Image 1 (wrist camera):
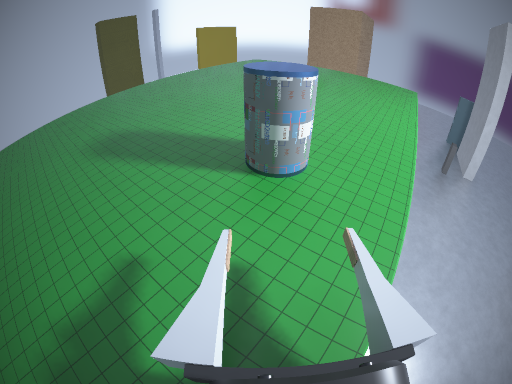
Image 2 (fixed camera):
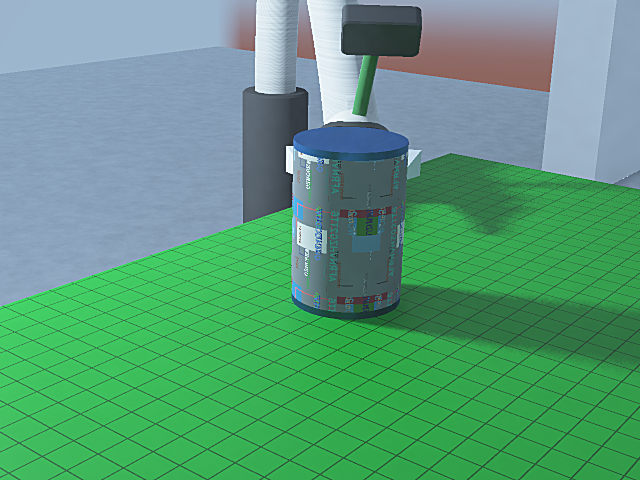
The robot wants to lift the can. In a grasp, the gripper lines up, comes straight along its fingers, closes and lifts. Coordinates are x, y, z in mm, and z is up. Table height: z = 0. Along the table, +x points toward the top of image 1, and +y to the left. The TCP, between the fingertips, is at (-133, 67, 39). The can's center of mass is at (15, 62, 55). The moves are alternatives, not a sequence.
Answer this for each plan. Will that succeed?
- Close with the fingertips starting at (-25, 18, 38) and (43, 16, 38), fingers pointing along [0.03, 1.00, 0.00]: No
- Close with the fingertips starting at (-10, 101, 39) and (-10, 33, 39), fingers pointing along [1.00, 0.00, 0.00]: No
